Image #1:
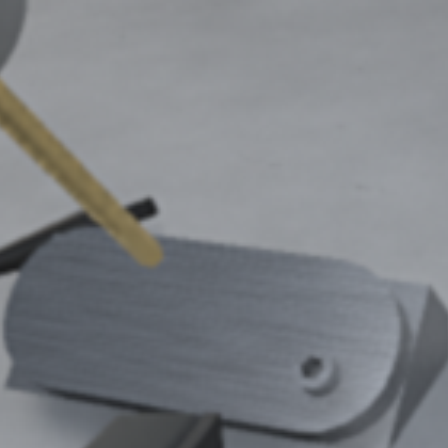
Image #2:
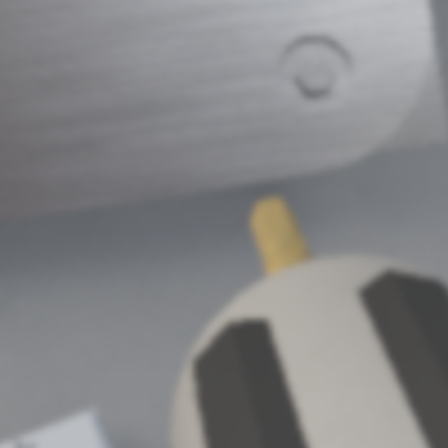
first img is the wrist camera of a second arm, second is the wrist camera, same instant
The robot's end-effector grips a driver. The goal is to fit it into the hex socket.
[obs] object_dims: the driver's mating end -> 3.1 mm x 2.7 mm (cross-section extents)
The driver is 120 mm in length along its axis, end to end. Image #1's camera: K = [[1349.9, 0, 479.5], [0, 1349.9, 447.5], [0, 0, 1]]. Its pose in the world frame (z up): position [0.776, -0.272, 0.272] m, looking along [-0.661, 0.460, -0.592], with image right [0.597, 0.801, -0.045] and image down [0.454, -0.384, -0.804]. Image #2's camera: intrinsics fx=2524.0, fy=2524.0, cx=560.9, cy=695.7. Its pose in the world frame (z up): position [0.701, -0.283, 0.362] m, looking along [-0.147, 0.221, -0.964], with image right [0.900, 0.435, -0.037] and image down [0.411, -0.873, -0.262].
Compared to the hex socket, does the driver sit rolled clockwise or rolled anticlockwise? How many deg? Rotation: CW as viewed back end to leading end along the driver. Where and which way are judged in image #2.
Hard to tell from this view: somewhere between 4° clockwise and 26° anticlockwise. I'd look again from closer, or from another side.

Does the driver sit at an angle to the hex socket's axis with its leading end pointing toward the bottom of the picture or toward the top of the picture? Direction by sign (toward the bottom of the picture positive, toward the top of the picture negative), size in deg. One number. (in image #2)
0

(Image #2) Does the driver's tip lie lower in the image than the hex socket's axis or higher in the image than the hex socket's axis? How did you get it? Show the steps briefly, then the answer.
Leading end at [272, 217], hex socket at [314, 78]
Gap along the axis ≈ 43.9 mm
Pushed straight in, it lands at [295, 105]
Its miss has a component of 26.7 px toward the bottom of the picture
Scale that way ≈ 11.78 px/mm
Offset = 26.7 / 11.78 = 2.3 mm
So: lower

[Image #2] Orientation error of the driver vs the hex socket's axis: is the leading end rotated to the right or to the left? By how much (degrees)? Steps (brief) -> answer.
Leading end at [272, 217]
50 mm back along its center line: [350, 427]
If it were straight, that would be at [228, 427]
The difference has a component of 121.7 px to the right
At about 19.2 px/mm, that's 121.7 / 19.2 = 6.3 mm
Its back end leans asin(6.3 / 50) = 7° that way, so its leading end points to the left
So: left, 7°
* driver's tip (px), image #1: [152, 256]
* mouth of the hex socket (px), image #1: [312, 367]
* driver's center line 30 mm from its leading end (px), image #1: [33, 137]
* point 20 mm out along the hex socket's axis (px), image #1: [256, 317]
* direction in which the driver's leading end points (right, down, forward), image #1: [0.13, 0.23, 0.97]
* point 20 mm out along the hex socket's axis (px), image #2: [307, 121]
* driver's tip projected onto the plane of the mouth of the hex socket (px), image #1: [295, 378]

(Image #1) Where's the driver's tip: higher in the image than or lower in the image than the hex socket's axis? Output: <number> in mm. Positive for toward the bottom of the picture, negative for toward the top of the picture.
1.5

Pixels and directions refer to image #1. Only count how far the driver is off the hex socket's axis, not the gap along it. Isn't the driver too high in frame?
No
